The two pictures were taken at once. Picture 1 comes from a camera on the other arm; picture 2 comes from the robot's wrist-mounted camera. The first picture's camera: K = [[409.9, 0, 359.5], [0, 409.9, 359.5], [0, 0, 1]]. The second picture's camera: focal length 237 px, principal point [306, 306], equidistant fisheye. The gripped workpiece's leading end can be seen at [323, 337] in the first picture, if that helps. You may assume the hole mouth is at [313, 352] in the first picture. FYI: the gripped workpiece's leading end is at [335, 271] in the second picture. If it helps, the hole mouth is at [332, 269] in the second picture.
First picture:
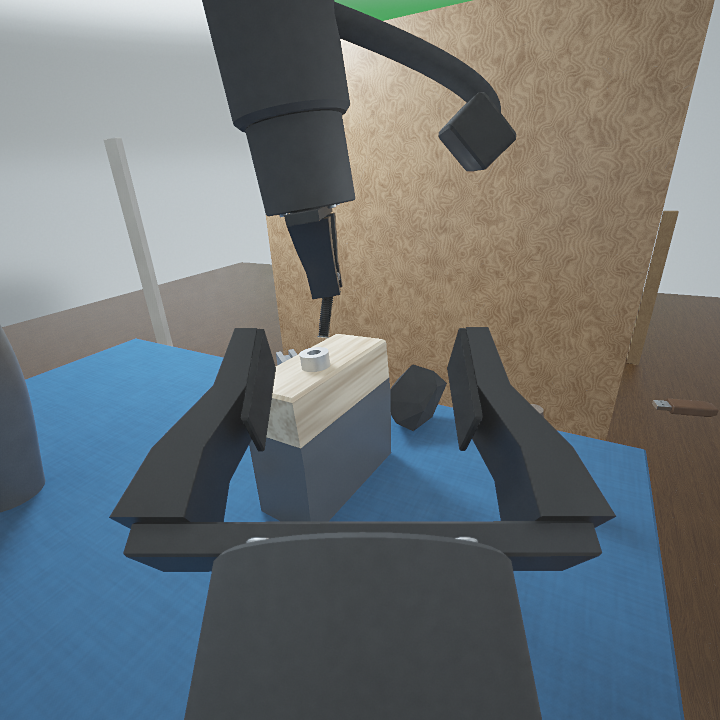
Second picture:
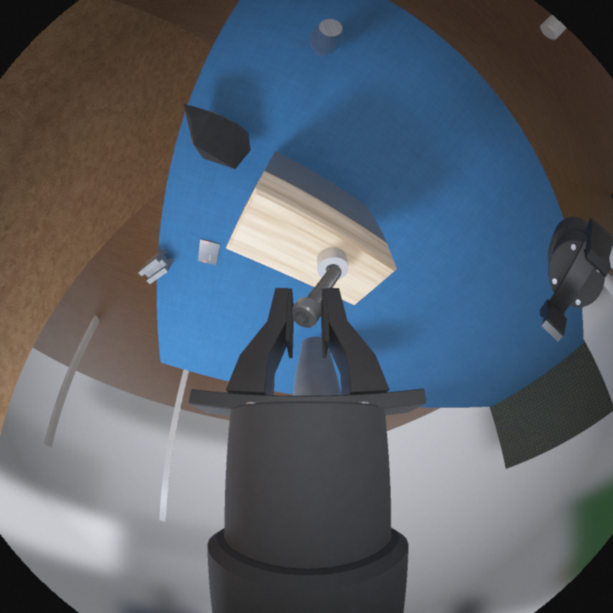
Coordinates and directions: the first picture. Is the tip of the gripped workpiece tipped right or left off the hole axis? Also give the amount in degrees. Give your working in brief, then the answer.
Tip at [323, 337]
20 mm back along its center line: [326, 307]
If it were straight, that would be at [318, 307]
The difference has a component of 7.9 px right
At about 1.56 px/mm, that's 7.9 / 1.56 = 5.1 mm
Its tail end leans asin(5.1 / 20) = 15° that way, so its tip points left
=> 15° left

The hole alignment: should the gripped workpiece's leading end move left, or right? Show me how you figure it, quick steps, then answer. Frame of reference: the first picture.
Tip at [323, 337], hole at [313, 352]
Gap along the axis ≈ 9.7 mm
Pushed straight in, it lands at [325, 351]
Its miss has a component of 11.2 px right
Scale that way ≈ 1.52 px/mm
Offset = 11.2 / 1.52 = 7.4 mm
=> left

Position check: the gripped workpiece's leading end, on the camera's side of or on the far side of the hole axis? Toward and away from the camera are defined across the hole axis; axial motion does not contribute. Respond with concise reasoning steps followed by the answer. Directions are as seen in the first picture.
The first picture: tip at [323, 337], hole at [313, 352]
The second picture: tip at [335, 271], hole at [332, 269]
Let g be the gap along the axis, d the offset away from the first picture's camera, and s the offset to the right in the first picture
s ≈ 7.4 mm
In the first picture it looks 8.6 mm out along the axis: 0.94 g + 0.34 d = 8.6
In the second picture it looks 1.3 mm across the axis (right is positive): -1.0 d - 0.01 s = 1.3
Solving: g = 9.6 mm, d = -1.4 mm
=> camera's side

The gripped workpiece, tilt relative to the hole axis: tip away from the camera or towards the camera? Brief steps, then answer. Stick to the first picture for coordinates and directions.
If it were straight, the gripped workpiece would be seen about 72° from end-on
It's seen about 94° from end-on
Its tail end leans 94 - 72 = 22° away from the camera, so its tip points towards the camera
=> towards

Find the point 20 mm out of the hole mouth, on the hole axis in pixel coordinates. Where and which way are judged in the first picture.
[309, 323]

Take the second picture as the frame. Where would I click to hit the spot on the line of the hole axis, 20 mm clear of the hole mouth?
[335, 293]

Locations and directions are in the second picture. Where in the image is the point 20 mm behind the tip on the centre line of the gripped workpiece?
[322, 289]

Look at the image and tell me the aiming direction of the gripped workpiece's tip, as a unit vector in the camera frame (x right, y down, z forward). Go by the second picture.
[0.41, -0.57, 0.71]

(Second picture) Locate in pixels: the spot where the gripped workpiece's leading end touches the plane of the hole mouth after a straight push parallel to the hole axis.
[334, 260]

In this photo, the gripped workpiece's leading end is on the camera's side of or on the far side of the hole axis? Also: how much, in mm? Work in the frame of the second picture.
7.4 mm to the camera's side

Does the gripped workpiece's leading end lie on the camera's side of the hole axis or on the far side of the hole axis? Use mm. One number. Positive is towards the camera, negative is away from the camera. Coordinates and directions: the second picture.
7.4
